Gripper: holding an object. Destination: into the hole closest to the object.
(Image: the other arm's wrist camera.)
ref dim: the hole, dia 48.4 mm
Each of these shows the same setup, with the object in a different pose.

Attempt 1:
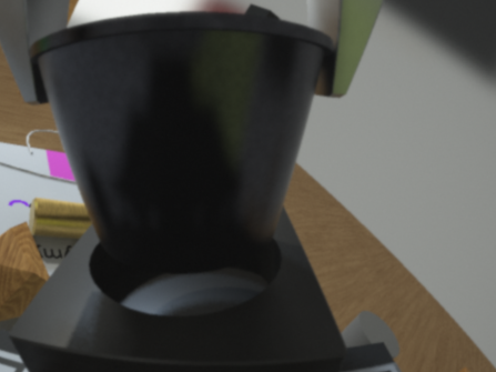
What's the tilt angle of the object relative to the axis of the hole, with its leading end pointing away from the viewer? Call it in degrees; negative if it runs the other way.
0

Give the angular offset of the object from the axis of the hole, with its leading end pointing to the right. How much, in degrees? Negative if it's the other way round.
0

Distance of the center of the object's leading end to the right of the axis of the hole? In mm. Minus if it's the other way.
0.8
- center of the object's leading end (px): (186,223)
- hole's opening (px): (184,250)
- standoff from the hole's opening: 8.6 mm

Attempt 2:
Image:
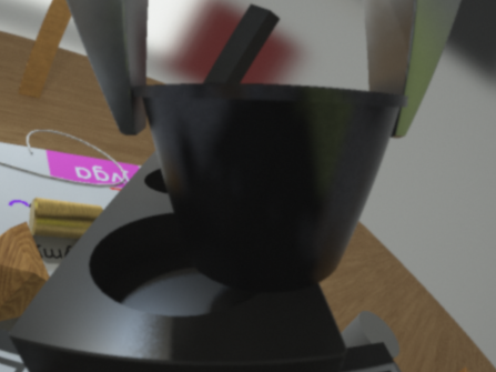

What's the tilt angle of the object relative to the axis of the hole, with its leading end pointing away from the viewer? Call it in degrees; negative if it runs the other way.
0

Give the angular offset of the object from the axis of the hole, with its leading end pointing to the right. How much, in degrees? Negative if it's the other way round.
0

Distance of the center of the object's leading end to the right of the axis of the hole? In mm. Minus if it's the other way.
20.2
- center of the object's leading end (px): (263,244)
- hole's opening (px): (184,250)
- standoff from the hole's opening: 0.2 mm

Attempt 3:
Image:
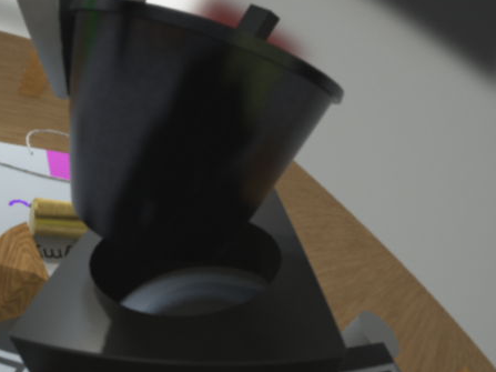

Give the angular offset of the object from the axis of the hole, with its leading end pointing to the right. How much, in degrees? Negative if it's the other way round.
-19

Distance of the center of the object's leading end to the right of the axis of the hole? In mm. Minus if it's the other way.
-6.7
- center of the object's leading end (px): (154,209)
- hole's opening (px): (184,250)
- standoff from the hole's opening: 10.8 mm

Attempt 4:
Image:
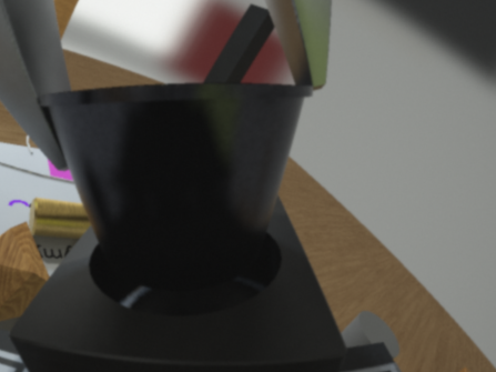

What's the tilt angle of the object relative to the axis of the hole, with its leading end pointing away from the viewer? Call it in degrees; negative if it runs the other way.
0

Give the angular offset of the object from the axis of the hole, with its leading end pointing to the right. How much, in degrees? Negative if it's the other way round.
0

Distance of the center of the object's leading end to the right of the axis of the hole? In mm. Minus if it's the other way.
-0.4
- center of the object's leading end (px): (182,242)
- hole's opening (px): (184,250)
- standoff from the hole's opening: 0.2 mm

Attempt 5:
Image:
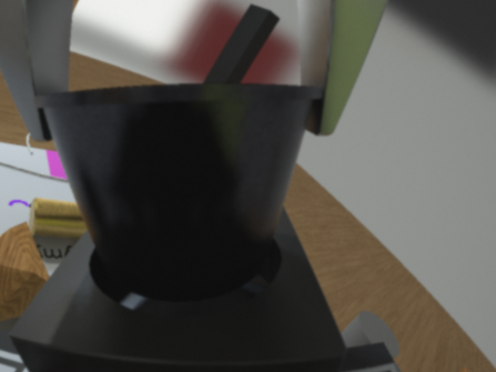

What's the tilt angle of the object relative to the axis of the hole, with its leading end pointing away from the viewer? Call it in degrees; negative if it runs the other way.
0

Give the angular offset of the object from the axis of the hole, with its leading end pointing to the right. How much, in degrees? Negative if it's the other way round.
0

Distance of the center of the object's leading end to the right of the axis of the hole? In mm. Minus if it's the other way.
0.0
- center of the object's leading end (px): (184,249)
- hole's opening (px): (184,250)
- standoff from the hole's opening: 0.2 mm

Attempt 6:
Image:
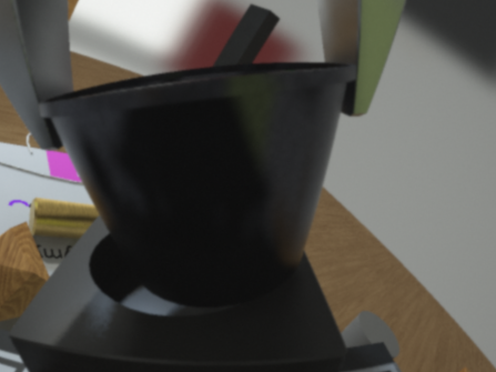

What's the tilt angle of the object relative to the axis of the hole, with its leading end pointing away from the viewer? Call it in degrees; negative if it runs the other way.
4

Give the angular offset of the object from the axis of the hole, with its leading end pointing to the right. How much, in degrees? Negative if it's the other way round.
6

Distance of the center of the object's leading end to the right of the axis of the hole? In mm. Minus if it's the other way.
7.9
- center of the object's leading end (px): (216,246)
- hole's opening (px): (184,250)
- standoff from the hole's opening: 2.8 mm

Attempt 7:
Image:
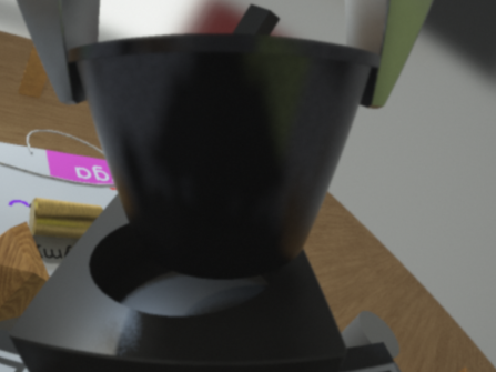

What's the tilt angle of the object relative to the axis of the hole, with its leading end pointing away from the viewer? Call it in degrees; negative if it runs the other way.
4

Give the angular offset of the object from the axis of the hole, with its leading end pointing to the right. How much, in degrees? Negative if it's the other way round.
-1

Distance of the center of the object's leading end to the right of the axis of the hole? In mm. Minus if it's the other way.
9.1
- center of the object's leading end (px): (221,223)
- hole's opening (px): (184,250)
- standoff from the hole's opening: 8.0 mm
